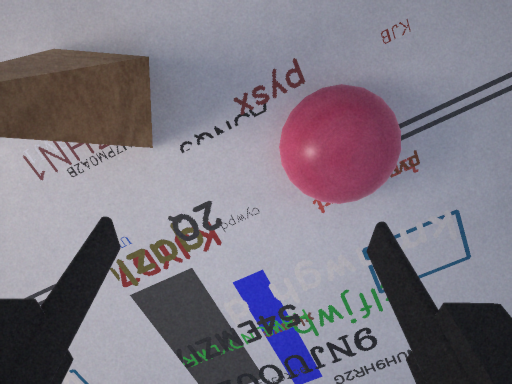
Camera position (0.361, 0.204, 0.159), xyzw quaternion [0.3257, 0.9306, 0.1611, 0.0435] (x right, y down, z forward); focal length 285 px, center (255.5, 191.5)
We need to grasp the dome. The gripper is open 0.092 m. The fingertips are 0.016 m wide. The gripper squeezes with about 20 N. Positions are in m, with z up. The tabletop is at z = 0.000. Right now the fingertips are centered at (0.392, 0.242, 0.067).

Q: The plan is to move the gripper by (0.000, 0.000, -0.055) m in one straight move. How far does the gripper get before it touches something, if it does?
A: About 0.040 m

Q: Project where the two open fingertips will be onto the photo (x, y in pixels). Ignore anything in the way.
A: (161, 186) and (330, 189)

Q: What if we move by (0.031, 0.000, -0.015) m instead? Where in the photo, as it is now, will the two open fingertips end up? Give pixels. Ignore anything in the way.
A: (81, 258) and (295, 261)

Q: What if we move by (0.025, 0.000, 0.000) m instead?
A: (69, 271) and (313, 274)
